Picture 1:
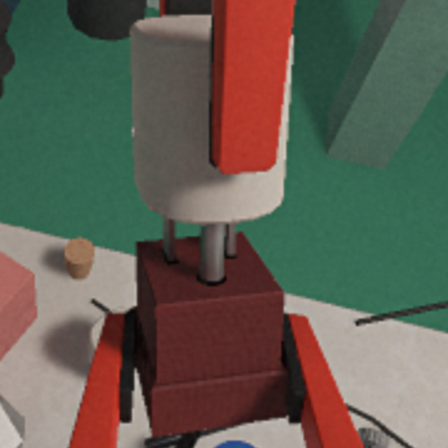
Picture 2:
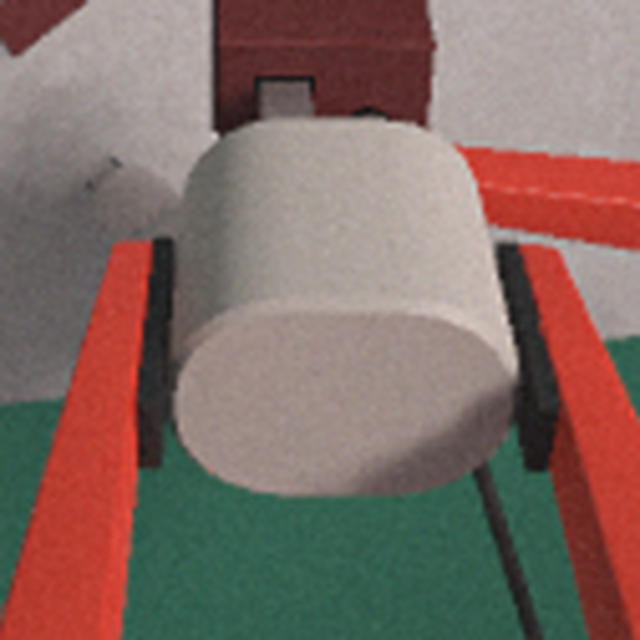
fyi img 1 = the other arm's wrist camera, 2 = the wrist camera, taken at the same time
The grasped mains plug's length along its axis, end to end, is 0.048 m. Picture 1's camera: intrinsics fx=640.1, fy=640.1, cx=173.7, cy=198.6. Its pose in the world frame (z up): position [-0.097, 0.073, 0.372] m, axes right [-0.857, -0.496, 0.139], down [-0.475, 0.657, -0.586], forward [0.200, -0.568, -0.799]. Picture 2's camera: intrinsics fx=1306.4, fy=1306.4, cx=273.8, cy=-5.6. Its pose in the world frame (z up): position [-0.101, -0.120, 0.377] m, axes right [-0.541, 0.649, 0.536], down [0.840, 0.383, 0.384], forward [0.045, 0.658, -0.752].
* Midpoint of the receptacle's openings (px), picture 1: (204, 264)
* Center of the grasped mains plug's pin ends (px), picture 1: (204, 263)
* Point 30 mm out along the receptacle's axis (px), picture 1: (206, 124)
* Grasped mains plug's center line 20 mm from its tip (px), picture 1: (205, 173)
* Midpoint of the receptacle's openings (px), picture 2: (323, 126)
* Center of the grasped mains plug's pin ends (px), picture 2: (323, 126)
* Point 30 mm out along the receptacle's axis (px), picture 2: (334, 282)
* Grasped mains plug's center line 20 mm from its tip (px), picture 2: (330, 225)
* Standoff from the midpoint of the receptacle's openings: 0.1 mm
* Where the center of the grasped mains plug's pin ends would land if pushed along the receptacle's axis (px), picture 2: (323, 126)
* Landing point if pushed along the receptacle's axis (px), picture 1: (204, 264)

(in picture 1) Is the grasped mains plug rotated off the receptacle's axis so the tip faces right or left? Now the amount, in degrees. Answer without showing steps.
0.0°

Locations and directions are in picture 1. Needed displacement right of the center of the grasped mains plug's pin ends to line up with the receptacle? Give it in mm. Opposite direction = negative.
0.0
